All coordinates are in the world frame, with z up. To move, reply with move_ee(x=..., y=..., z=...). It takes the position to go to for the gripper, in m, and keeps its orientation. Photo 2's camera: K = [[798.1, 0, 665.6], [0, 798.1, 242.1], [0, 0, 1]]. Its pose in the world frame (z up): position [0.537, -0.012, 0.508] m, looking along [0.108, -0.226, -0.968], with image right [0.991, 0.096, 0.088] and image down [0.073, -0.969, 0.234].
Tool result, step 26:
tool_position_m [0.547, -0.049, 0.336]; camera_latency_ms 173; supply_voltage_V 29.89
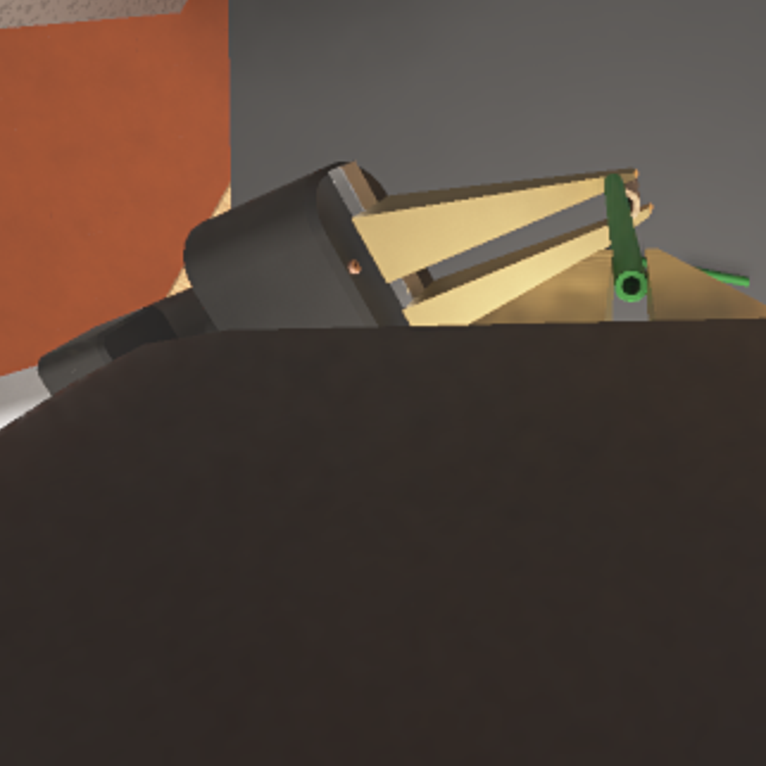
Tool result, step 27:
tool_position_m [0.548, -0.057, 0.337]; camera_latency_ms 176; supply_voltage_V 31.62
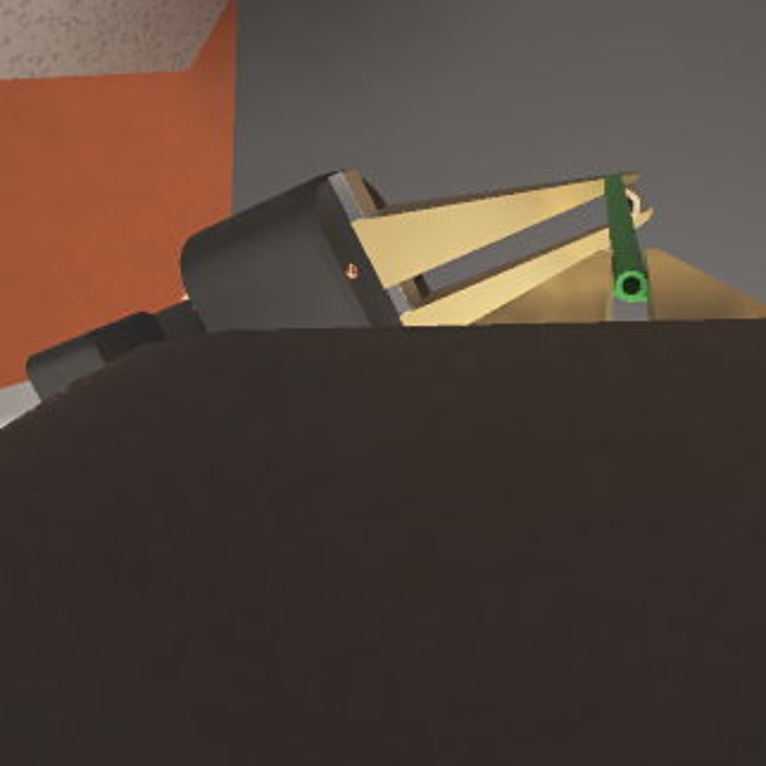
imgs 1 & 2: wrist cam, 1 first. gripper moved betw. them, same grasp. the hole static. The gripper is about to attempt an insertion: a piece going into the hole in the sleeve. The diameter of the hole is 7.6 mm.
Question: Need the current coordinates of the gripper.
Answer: [0.548, -0.057, 0.337]
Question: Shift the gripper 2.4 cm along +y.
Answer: move_ee(x=0.548, y=-0.033, z=0.337)
